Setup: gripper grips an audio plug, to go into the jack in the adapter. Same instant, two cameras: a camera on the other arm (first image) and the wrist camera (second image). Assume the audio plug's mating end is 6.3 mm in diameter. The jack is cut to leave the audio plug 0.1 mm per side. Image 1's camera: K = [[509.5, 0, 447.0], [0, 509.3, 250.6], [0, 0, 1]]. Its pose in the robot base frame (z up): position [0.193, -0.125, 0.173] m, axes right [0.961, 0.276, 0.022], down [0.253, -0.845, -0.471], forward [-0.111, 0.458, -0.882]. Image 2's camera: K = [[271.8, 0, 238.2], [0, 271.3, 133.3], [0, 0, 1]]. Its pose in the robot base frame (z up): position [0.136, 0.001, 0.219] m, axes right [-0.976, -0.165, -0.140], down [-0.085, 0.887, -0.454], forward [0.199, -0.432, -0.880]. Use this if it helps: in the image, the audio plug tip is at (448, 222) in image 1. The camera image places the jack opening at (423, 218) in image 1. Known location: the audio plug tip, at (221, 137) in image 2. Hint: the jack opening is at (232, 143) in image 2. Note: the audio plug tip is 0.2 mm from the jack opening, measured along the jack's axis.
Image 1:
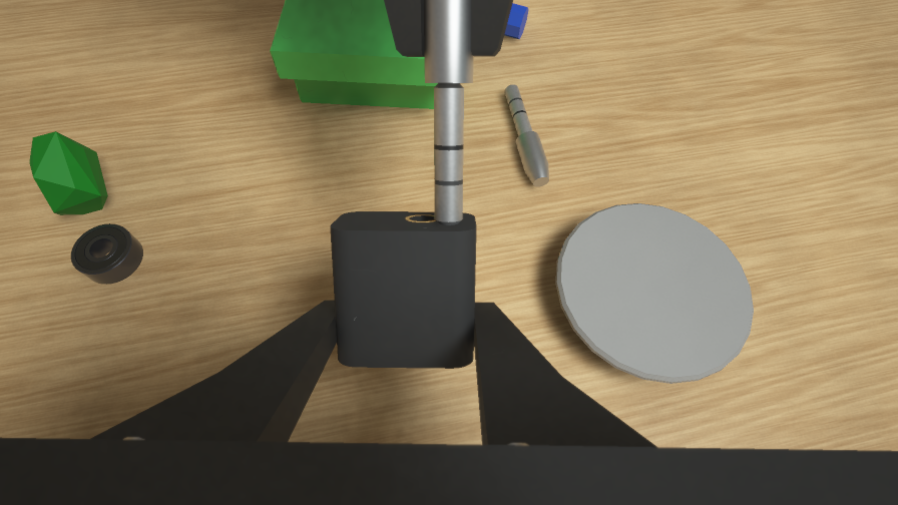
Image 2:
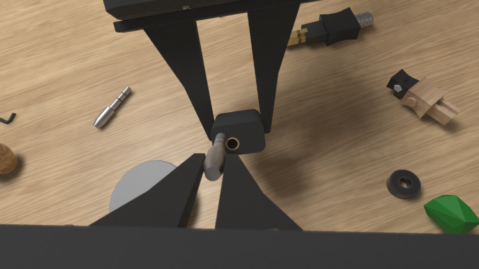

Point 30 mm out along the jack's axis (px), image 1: (422, 85)
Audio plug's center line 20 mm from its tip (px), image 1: (448, 132)
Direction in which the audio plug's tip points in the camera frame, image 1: [0.00, 0.95, 0.30]
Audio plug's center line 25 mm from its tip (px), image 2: (217, 151)
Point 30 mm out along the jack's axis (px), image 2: (230, 164)
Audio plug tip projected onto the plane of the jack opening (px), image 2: (221, 137)
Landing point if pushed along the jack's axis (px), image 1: (448, 223)
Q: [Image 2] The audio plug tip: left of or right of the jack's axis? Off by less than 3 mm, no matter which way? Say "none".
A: Left
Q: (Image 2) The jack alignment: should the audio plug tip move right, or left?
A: Right
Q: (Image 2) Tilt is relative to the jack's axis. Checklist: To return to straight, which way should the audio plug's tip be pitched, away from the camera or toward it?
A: The tip should be pitched 2° toward the camera.
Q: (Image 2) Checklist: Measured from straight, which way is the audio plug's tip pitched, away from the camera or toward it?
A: The tip is pitched 2° away from the camera.
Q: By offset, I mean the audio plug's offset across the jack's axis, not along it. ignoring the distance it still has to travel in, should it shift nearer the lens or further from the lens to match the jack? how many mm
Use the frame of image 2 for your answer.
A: further from the lens, 3 mm
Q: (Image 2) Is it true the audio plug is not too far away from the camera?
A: Yes
